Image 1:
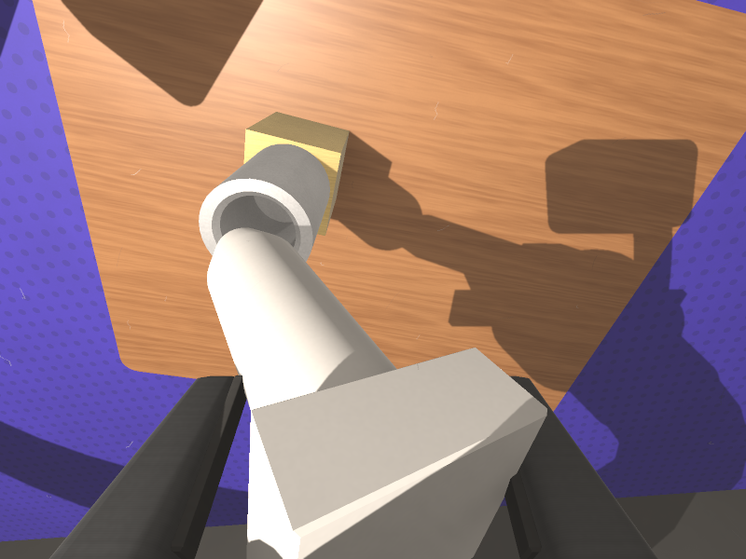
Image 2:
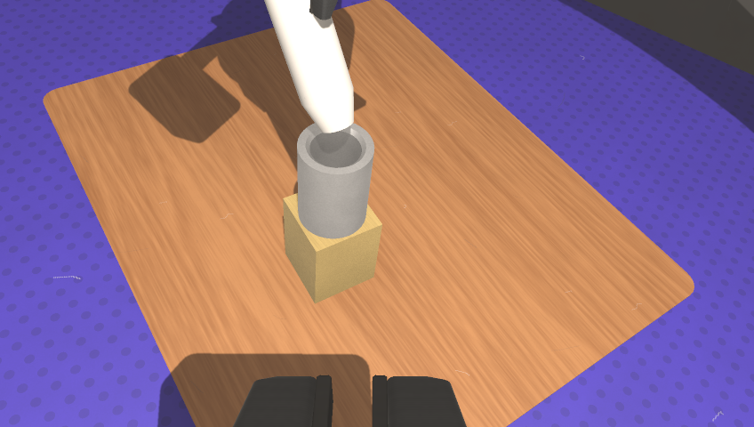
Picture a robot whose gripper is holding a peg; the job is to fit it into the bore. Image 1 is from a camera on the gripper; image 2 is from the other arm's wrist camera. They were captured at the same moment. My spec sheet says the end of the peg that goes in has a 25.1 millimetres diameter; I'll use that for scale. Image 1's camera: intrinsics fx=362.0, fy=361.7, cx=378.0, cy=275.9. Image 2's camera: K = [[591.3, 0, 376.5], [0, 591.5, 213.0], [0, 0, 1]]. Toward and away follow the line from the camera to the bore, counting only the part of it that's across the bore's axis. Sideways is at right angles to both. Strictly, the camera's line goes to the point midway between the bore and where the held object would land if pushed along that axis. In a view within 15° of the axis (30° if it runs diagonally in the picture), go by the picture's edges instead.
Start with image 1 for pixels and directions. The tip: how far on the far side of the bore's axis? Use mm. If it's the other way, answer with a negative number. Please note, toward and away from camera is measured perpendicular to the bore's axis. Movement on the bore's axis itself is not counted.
+0.1

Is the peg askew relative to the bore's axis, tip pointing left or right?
left

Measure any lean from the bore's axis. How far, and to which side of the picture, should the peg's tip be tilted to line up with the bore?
24° to the right
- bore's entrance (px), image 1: (256, 234)
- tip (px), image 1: (243, 252)
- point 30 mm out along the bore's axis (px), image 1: (224, 281)
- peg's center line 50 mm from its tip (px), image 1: (301, 352)
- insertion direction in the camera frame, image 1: [0.00, -0.52, 0.85]
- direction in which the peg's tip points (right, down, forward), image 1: [-0.51, -0.46, 0.73]
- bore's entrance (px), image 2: (336, 145)
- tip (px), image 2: (337, 125)
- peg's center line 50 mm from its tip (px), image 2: (302, 19)
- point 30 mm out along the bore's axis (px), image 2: (338, 98)
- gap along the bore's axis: 13.5 mm
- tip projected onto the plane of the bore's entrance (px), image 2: (336, 145)
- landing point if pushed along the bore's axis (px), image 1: (256, 234)
